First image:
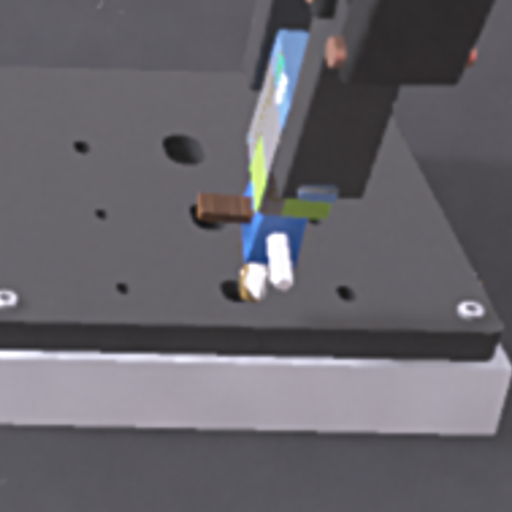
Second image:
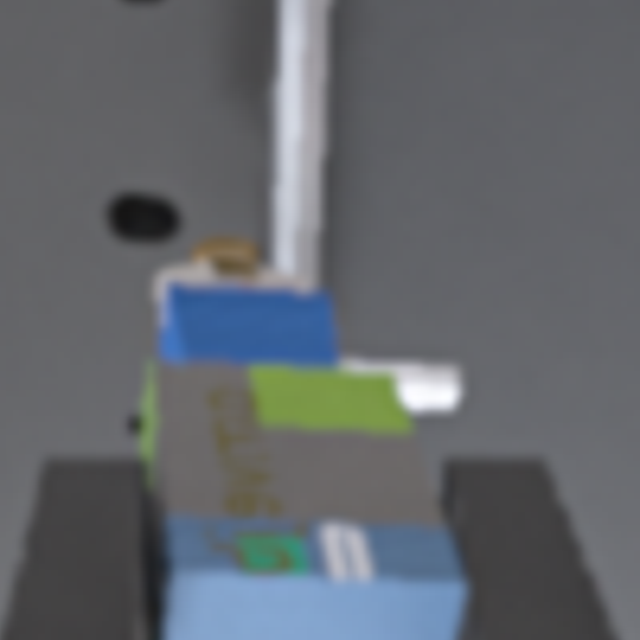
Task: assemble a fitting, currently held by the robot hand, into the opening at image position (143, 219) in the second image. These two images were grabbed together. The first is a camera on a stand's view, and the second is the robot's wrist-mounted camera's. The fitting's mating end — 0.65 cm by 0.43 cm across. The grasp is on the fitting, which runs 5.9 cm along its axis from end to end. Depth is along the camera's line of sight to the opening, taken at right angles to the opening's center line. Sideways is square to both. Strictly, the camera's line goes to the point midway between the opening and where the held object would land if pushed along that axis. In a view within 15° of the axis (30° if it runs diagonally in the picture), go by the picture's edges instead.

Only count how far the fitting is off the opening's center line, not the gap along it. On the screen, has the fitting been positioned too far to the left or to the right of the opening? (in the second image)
It has been positioned too far to the right.
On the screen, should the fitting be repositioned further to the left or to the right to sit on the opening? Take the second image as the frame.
It should be repositioned further to the left.
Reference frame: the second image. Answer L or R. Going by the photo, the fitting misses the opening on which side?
R
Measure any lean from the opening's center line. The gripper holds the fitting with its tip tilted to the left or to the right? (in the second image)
The tip is tilted to the left.
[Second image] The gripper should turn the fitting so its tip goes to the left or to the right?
So the tip goes to the right.
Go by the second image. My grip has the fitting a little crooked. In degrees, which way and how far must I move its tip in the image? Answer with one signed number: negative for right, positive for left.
-15°
